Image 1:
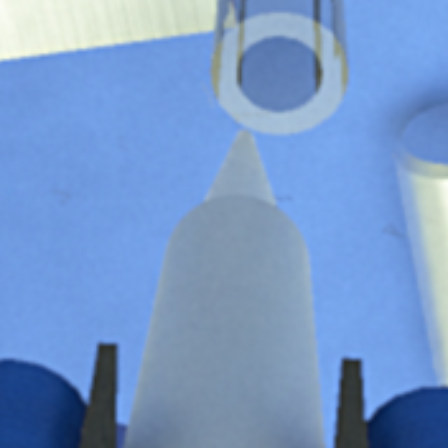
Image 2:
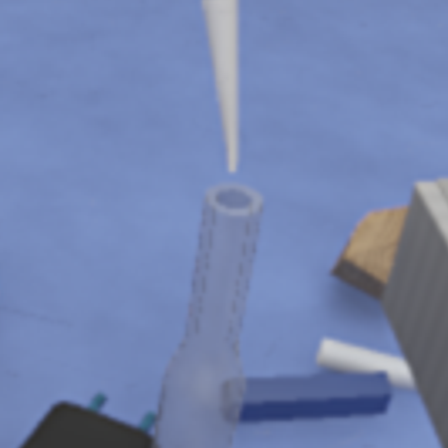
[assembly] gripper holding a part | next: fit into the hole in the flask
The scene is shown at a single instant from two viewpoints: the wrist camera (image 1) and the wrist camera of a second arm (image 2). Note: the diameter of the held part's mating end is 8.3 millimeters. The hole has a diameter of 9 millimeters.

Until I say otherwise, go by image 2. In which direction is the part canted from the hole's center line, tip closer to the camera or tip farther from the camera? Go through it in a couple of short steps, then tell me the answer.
If it were straight, the part would be seen about 60° from end-on
It's seen about 74° from end-on
Its rear end leans 74 - 60 = 14° farther from the camera, so its tip points closer to the camera
Answer: Closer
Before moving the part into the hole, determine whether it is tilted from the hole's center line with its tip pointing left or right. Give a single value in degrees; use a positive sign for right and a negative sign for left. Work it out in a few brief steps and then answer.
Tip at (232, 171)
30 mm back along its center line: (223, 44)
If it were straight, that would be at (248, 54)
The difference has a component of 27.0 px left
At about 4.45 px/mm, that's 27.0 / 4.45 = 6.1 mm
Its rear end leans asin(6.1 / 30) = 12° that way, so its tip points right
Answer: +12
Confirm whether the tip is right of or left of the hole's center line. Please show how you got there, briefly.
Tip at (232, 171), hole at (234, 199)
Gap along the axis ≈ 9.7 mm
Pushed straight in, it lands at (227, 206)
Its miss has a component of 5.4 px left
Scale that way ≈ 4.16 px/mm
Offset = 5.4 / 4.16 = 1.3 mm
Answer: Left
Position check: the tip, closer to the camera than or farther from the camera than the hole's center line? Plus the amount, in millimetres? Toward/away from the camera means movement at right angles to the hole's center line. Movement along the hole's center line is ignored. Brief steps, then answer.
Image 2: tip at (232, 171), hole at (234, 199)
Image 1: tip at (244, 137), hole at (279, 74)
Let g be the gap along the axis, d the offset away from image 2's camera, and s the offset to the right in image 2
s ≈ -1.3 mm
In image 2 it looks 6.4 mm out along the axis: 0.85 g + 0.53 d = 6.4
In image 1 it looks 6.2 mm out along the axis: 0.48 g - 0.65 d + 0.59 s = 6.2
Solving: g = 9.7 mm, d = -3.5 mm
Answer: 3.5 mm closer
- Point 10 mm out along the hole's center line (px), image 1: (278, 123)
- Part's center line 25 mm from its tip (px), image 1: (240, 203)
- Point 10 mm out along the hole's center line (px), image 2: (239, 163)
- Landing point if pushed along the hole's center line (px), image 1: (246, 89)
